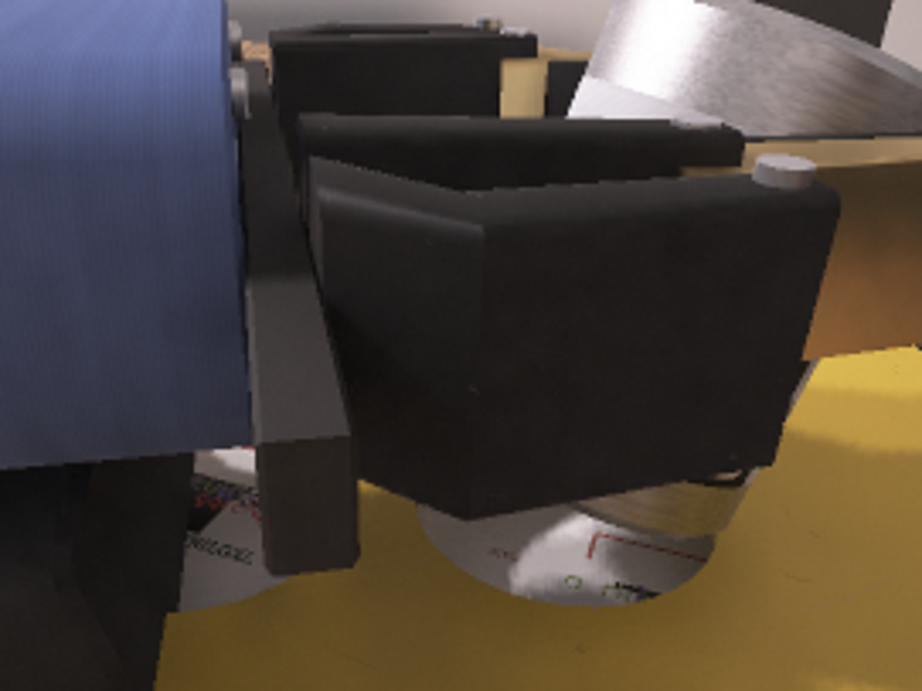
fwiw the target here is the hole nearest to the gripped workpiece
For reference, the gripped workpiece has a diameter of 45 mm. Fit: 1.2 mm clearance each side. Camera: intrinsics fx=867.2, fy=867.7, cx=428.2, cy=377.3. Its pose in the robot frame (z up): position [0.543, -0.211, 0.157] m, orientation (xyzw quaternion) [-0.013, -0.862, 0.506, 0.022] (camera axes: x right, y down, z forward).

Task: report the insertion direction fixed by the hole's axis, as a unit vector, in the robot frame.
[0.00, 0.00, -1.00]
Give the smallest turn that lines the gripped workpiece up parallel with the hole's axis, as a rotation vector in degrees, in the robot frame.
[-8, 20, 0]
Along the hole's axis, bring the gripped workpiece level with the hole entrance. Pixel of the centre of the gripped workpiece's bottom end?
(578, 505)
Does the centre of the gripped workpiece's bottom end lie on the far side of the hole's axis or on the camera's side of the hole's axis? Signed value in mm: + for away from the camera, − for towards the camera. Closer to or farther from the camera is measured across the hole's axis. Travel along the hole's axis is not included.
-0.9
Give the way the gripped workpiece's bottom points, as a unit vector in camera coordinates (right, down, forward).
[-0.35, 0.88, 0.31]
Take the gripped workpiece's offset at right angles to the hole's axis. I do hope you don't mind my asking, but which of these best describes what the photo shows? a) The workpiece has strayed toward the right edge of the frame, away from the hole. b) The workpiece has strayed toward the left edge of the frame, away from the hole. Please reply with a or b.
a
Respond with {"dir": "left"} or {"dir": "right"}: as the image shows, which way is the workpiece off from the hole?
{"dir": "right"}
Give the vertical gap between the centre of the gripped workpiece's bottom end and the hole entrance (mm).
8.9
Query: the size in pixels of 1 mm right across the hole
6.4
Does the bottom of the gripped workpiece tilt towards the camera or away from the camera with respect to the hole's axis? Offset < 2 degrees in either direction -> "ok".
towards
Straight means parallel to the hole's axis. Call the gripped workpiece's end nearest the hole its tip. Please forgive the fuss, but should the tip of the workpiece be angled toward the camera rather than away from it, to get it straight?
No
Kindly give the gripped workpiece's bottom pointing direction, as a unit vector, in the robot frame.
[0.33, 0.14, -0.93]
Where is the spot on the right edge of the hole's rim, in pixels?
(717, 523)
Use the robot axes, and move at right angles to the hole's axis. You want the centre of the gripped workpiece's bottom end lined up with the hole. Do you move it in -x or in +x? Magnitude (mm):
2.1 mm +x
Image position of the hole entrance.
(563, 500)
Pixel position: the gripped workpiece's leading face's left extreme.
(462, 406)
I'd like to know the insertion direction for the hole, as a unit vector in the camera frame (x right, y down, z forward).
[-0.03, 0.87, 0.49]
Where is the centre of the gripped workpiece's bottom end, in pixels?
(585, 459)
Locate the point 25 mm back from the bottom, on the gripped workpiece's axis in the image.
(655, 311)
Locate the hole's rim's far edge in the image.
(574, 423)
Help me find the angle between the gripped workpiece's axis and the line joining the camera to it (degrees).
71.1
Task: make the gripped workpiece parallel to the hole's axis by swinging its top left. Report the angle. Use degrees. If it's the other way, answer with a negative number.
16.6
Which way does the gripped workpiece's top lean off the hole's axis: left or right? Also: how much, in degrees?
16.6 degrees right
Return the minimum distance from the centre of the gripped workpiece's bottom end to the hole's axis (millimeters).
2.6
